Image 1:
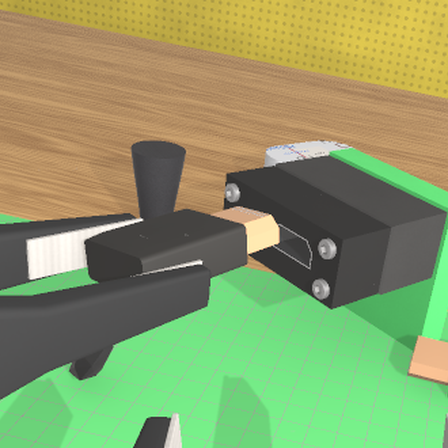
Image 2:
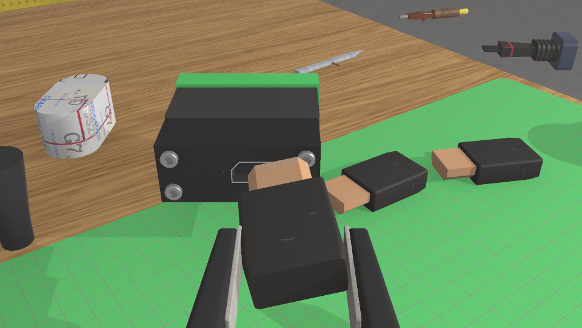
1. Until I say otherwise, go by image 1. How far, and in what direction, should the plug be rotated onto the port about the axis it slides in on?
9.6 degrees clockwise
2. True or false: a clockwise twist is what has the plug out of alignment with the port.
False
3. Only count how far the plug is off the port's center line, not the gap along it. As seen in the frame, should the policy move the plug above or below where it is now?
Below
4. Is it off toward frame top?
Yes
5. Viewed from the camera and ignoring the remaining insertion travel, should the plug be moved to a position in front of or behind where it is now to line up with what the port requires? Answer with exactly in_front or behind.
behind
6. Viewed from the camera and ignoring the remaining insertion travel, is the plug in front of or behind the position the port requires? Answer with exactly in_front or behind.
in_front
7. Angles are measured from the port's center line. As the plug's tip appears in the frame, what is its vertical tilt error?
Tip tilted up
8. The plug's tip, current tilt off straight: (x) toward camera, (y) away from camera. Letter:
y
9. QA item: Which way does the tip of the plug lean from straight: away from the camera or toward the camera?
The tip leans 5.6° away from the camera.
